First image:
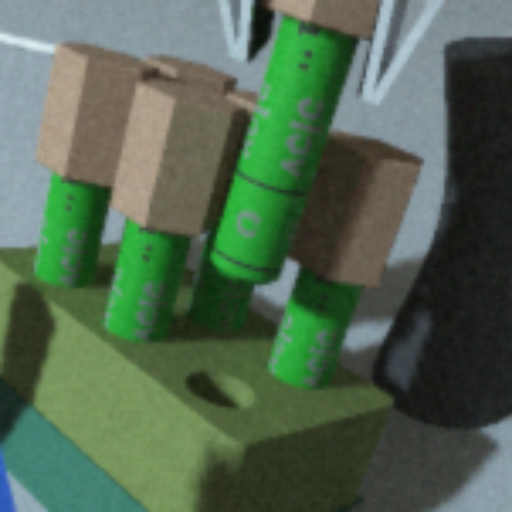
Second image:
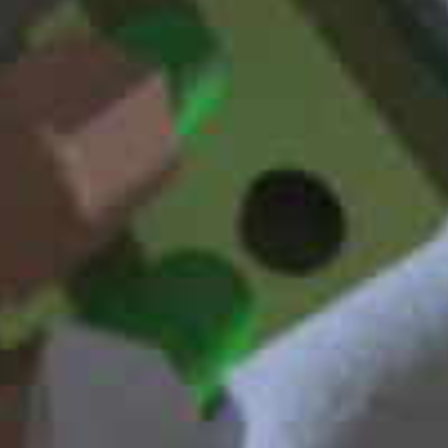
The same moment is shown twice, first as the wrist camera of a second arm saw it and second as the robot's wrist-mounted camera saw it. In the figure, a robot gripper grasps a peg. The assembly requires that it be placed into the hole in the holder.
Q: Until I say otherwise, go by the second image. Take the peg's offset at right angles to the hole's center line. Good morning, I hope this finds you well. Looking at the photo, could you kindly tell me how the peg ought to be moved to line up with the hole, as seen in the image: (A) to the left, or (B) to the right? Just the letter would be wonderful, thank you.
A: B

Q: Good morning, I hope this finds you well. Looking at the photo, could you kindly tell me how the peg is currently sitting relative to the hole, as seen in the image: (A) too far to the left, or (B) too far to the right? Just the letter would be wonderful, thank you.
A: A

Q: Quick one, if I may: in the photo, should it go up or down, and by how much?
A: Up, 1.8 mm

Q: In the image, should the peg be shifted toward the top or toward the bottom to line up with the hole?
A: Toward the top

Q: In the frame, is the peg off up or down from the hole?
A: down
